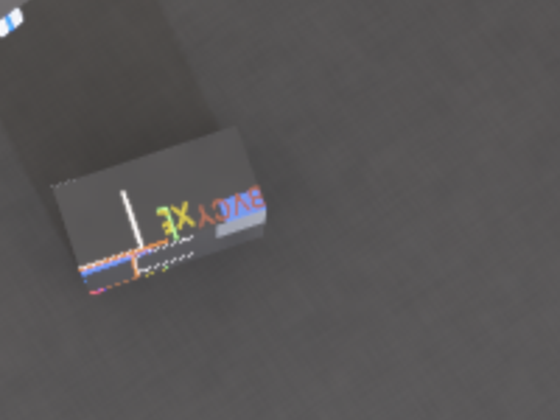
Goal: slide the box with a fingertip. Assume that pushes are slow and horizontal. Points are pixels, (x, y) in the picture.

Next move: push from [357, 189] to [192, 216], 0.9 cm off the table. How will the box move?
It slides along with almost no turn.
